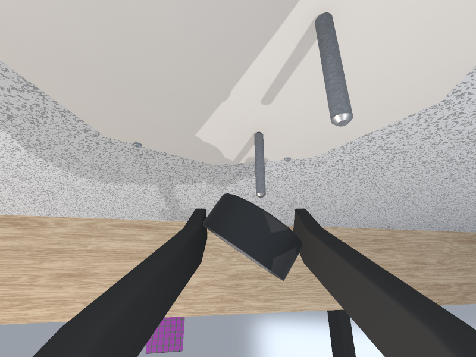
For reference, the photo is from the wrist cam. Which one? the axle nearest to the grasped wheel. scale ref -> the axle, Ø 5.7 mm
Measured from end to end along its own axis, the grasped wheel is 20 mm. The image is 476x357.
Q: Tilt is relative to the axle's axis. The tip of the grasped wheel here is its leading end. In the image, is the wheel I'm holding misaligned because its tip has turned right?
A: Yes
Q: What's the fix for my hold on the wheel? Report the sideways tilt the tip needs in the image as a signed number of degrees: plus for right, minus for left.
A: -33.5°
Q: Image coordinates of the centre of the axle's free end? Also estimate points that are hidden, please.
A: (260, 196)
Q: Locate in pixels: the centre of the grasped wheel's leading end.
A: (261, 220)
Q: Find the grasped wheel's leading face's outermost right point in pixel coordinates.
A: (303, 245)
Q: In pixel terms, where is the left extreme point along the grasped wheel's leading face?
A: (224, 196)
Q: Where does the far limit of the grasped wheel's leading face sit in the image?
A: (260, 228)
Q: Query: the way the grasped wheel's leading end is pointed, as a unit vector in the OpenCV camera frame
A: [0.55, -0.79, 0.27]
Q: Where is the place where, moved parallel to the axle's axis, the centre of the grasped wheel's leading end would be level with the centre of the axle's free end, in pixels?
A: (260, 196)
